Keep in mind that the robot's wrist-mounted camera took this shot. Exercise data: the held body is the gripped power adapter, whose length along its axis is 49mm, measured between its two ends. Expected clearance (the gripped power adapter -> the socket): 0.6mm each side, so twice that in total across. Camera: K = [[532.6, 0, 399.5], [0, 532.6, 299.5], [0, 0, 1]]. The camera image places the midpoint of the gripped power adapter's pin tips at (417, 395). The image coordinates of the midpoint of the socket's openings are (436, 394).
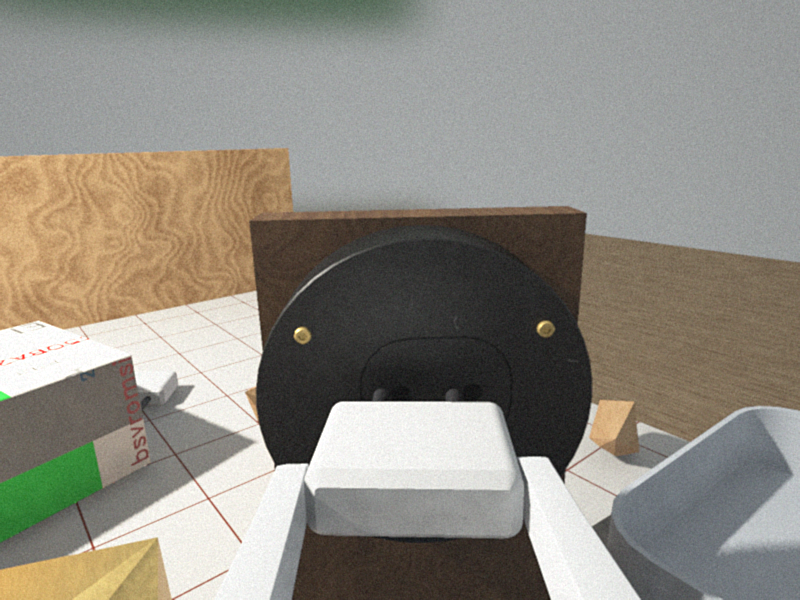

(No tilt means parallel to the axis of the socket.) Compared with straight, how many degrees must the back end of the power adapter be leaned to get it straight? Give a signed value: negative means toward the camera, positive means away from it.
+3.5°
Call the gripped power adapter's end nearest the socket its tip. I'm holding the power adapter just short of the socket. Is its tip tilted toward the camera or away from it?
Away from the camera.
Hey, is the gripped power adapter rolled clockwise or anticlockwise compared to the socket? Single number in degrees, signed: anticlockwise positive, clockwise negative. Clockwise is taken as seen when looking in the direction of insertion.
0.0
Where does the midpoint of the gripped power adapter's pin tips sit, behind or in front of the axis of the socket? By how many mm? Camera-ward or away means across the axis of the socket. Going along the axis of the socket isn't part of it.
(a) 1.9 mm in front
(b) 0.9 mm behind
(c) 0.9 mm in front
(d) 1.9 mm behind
c
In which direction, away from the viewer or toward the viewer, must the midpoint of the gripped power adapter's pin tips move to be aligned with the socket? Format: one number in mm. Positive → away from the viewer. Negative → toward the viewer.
0.9
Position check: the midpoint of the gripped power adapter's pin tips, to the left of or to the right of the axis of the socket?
Left
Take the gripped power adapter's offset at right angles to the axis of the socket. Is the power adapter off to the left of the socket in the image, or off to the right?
It's off to the left.
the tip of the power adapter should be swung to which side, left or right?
left
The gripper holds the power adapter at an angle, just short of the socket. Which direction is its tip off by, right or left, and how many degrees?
Right, 3.8 degrees
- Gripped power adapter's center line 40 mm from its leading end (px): (414, 482)
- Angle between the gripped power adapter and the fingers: 5.2°
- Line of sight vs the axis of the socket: 27.4°
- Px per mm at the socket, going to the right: 3.8
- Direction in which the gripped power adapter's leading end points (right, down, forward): [0.05, -0.24, 0.97]
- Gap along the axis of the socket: 1.0 mm
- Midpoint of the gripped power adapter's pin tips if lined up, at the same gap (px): (436, 395)
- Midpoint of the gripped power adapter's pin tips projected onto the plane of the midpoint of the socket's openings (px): (417, 393)
